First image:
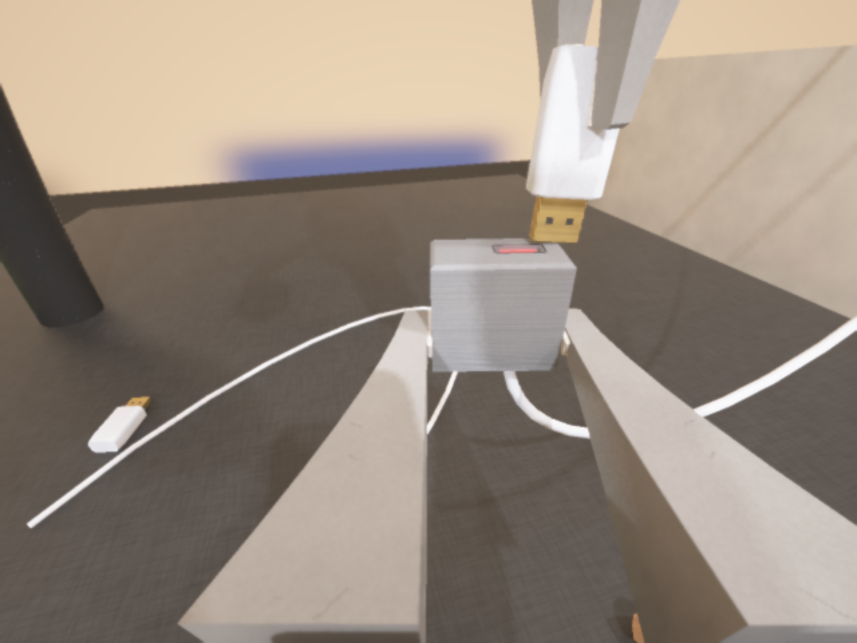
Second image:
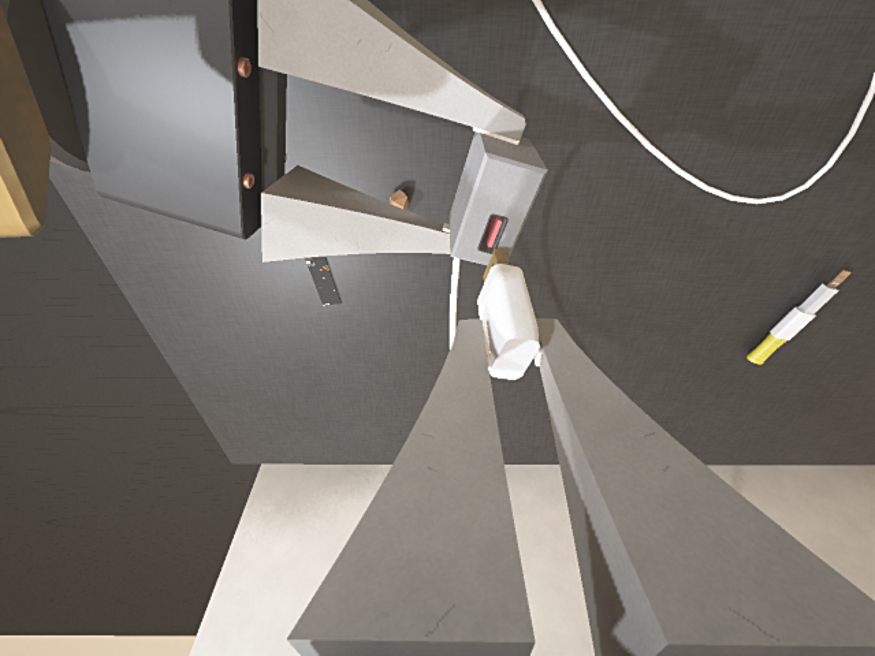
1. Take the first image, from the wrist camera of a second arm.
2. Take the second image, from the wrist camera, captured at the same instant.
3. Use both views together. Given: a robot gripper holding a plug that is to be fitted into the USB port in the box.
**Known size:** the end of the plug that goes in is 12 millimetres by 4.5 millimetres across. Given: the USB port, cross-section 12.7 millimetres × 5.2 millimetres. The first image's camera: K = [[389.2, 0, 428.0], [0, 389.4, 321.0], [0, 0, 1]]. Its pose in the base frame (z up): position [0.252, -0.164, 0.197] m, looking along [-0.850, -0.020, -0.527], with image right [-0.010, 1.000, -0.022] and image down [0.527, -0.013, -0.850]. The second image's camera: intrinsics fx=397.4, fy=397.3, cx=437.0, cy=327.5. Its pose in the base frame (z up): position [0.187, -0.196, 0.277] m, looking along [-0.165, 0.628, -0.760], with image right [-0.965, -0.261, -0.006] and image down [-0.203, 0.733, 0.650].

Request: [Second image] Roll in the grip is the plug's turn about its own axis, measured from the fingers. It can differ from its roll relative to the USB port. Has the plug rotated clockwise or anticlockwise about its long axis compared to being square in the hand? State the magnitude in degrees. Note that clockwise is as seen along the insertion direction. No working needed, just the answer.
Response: Clockwise, 15.6 degrees

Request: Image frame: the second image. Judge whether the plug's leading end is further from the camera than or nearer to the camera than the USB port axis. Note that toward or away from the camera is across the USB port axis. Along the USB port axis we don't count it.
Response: Further

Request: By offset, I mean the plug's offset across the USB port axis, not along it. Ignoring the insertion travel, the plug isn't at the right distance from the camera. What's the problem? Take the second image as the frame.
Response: It's too far from the camera.

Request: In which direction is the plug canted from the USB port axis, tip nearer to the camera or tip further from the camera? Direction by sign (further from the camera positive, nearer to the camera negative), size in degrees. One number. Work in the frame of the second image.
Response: -4.9
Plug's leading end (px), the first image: [552, 239]
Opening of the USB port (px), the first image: [518, 248]
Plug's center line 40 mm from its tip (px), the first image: [589, 64]
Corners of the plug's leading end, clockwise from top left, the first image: [528, 236], [571, 238], [577, 243], [532, 241]
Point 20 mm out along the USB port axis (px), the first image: [527, 168]
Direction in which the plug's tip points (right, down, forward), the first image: [-0.05, 0.87, 0.49]
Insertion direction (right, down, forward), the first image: [0.02, 0.85, 0.53]
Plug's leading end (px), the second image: [494, 264]
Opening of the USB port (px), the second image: [492, 234]
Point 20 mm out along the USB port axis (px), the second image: [499, 267]
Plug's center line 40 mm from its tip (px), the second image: [512, 352]
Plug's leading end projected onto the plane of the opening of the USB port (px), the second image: [494, 263]
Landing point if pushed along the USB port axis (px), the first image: [552, 242]

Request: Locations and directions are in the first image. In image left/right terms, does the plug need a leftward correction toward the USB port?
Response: Yes

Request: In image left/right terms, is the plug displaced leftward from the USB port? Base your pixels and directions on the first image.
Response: No
